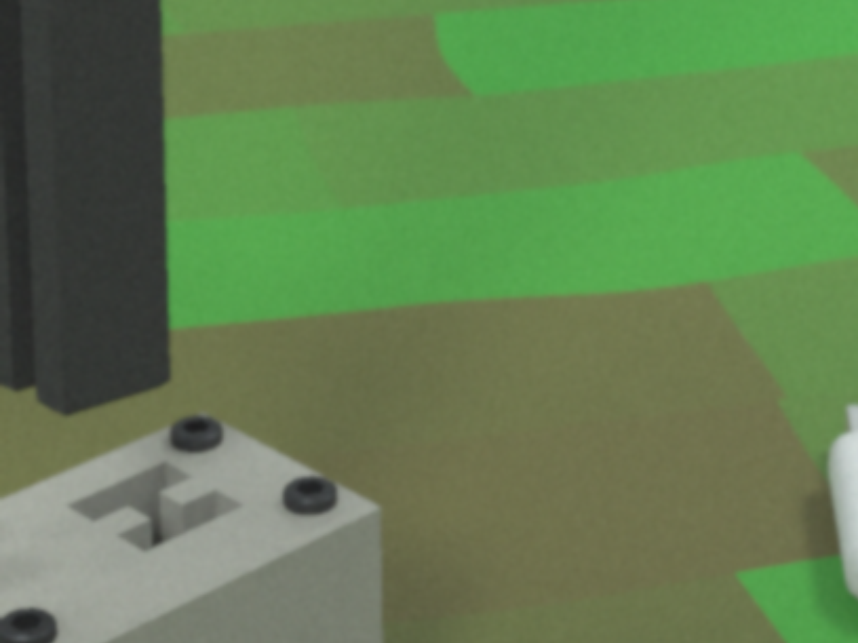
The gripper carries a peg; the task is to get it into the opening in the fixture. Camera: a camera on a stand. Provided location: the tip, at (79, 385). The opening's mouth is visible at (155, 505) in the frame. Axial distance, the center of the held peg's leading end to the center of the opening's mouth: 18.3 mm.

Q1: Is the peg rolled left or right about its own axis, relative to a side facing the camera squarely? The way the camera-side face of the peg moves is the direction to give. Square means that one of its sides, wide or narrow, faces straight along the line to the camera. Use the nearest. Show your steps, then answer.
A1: Across its tip, its midline runs from (31, 400) to (126, 371)
Square to the camera, that would run from (21, 388) to (137, 382)
So it's rolled about 35° right
So: right
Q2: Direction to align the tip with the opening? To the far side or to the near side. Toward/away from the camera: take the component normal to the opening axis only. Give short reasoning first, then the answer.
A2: Tip at (79, 385), opening at (155, 505)
Gap along the axis ≈ 18.3 mm
Pushed straight in, it lands at (88, 534)
Its miss has a component of 23.8 px to the near side
Scale that way ≈ 4.65 px/mm
Offset = 23.8 / 4.65 = 5.1 mm
So: far side
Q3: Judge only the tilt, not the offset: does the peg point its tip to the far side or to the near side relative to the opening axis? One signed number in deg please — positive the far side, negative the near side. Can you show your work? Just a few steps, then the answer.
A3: If it were straight, the peg would be seen about 62° from end-on
It's seen about 68° from end-on
Its rear end leans 68 - 62 = 6° to the far side, so its tip points to the near side
So: -6
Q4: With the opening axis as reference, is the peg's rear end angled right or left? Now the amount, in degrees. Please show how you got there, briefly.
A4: Tip at (79, 385)
30 mm back along its center line: (70, 114)
If it were straight, that would be at (63, 125)
The difference has a component of 7.1 px right
At about 9.99 px/mm, that's 7.1 / 9.99 = 0.7 mm
Its rear end leans asin(0.7 / 30) = 1° that way, so its tip points left
So: right, 1°
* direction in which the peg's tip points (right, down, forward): [-0.03, 0.95, 0.31]
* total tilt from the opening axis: 6°
